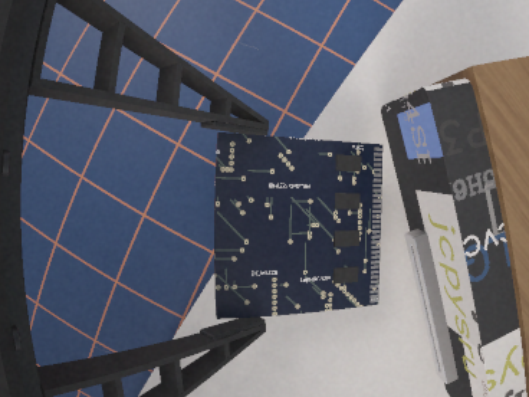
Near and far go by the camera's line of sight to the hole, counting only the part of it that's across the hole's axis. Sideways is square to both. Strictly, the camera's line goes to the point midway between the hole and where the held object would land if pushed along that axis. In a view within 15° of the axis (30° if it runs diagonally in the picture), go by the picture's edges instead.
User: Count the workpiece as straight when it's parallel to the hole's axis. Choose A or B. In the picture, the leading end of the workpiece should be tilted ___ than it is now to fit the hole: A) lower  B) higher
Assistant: B

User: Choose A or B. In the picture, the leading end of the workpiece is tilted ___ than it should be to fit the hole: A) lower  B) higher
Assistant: A

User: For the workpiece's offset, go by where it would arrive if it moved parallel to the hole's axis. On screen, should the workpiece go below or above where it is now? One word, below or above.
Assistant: below

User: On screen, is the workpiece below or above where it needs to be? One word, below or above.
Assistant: above

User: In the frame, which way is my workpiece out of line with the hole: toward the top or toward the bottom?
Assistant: top

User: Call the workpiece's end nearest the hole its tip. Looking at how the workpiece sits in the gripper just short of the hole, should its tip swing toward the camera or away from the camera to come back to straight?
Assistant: Its tip should swing 18° toward the camera.

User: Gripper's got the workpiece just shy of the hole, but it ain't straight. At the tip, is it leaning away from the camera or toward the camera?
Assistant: Away

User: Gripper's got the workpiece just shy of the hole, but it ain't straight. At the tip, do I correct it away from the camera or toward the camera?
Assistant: Toward
